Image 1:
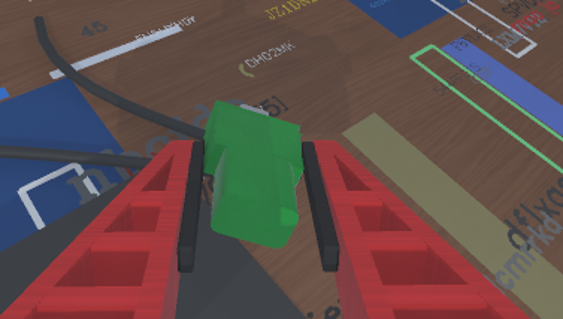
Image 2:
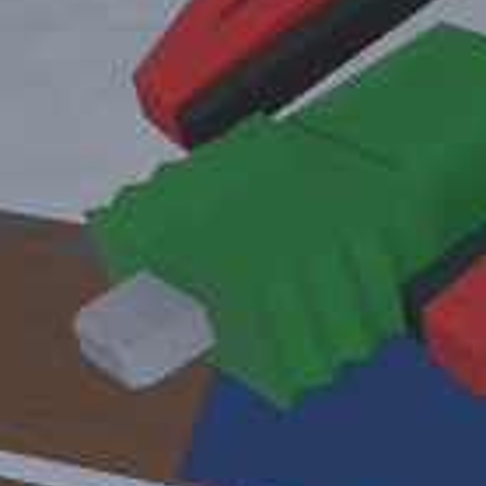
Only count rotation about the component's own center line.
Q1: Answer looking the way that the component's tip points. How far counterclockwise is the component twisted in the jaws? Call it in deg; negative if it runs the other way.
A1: -19
